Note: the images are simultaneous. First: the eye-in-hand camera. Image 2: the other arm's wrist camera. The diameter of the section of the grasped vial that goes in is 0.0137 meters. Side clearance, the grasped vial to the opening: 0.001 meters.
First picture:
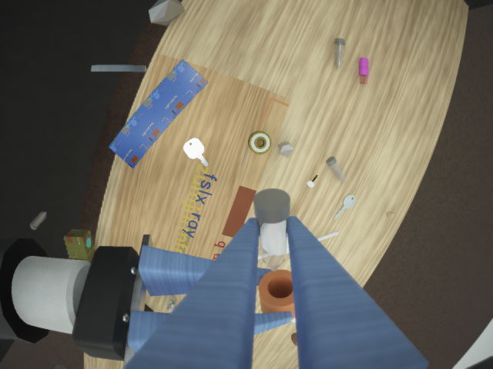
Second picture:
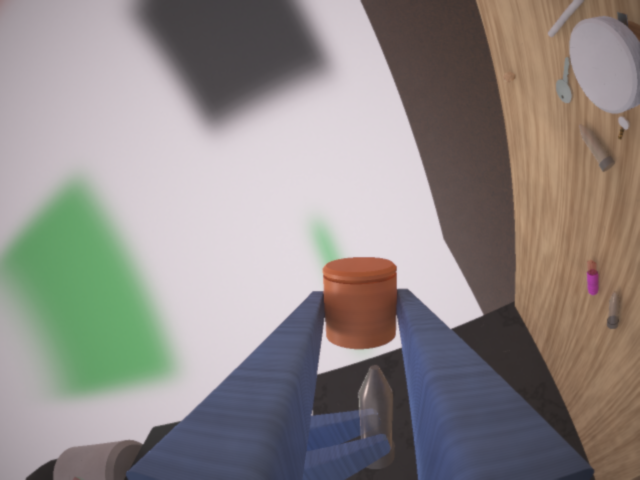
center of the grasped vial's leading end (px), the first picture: [274, 268]
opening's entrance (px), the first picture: [280, 287]
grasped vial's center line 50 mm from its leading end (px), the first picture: [271, 200]
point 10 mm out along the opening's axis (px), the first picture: [280, 278]
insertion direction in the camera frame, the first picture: [0.09, 0.79, 0.60]
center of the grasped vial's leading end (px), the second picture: [374, 367]
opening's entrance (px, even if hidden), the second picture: [361, 333]
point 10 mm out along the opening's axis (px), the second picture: [361, 356]
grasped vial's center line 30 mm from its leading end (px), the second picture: [376, 424]
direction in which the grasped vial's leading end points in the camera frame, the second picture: [-0.09, -0.98, -0.16]
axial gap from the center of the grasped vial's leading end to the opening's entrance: 14 mm
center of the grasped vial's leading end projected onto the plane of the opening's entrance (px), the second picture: [374, 335]
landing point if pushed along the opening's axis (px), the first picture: [274, 281]

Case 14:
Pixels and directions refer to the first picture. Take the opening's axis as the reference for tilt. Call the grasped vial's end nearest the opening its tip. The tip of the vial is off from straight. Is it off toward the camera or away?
toward

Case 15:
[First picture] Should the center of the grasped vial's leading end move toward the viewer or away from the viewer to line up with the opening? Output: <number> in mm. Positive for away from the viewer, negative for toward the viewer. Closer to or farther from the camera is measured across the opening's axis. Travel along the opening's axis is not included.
-5

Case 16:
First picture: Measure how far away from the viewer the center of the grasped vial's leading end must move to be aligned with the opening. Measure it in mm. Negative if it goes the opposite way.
-5

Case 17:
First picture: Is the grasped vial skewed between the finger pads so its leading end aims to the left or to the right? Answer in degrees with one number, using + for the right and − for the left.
0.1

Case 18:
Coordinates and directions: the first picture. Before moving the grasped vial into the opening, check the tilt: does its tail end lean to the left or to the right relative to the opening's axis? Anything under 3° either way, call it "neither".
neither
